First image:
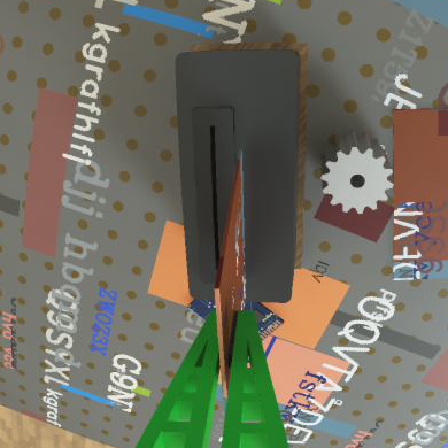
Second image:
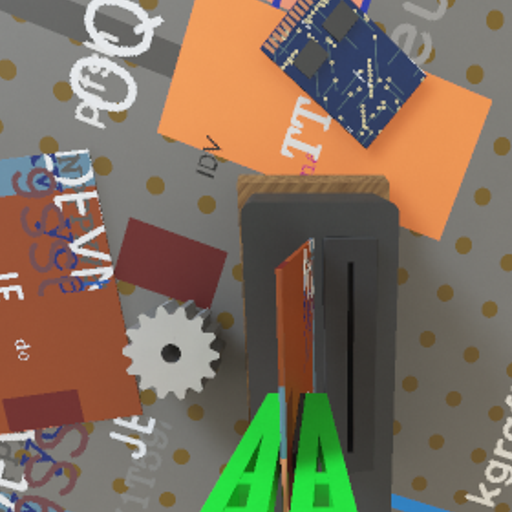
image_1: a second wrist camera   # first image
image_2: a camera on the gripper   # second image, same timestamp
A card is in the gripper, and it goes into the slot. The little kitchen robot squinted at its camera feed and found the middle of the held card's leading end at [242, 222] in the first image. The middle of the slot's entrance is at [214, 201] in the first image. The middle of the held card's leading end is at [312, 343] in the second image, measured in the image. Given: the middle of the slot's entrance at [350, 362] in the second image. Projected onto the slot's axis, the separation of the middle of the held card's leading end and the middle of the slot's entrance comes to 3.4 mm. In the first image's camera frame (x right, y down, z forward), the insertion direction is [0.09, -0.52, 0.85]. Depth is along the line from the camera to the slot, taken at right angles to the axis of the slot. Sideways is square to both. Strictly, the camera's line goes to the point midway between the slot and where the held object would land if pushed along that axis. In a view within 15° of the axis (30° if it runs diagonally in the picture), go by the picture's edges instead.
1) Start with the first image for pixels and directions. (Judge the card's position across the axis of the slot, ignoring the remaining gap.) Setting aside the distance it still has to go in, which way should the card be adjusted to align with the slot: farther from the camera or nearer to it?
Nearer
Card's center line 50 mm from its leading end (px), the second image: [300, 392]
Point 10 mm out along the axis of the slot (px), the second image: [354, 374]
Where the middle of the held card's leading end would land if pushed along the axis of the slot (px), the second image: [312, 339]
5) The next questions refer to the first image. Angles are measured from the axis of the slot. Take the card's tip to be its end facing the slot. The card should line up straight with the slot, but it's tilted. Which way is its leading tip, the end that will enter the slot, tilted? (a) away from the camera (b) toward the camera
b
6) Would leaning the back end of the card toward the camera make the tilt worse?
No
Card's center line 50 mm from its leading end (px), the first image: [234, 301]
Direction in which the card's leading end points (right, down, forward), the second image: [0.00, -0.28, 0.96]
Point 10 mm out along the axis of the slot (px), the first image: [209, 210]
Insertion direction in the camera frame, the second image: [-0.09, -0.35, 0.93]
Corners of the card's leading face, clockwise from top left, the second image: [309, 244], [313, 244], [315, 434], [312, 434]
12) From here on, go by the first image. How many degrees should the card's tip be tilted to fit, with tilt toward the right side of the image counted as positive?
7°
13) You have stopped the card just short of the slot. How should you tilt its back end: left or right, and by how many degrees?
Left, 7°
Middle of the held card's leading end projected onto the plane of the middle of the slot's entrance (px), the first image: [243, 219]
